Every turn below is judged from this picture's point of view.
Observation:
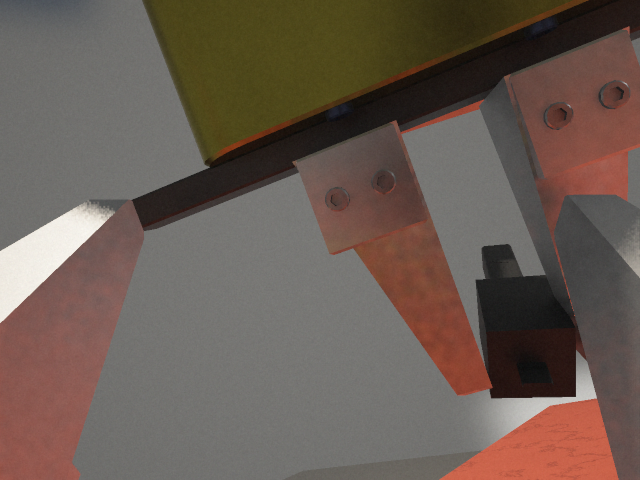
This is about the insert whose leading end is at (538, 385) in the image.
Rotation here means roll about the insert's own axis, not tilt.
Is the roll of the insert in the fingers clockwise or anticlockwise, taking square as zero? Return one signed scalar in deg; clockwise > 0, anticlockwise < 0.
13
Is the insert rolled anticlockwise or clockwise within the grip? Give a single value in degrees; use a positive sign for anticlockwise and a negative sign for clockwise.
-13
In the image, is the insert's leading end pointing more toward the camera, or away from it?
Toward
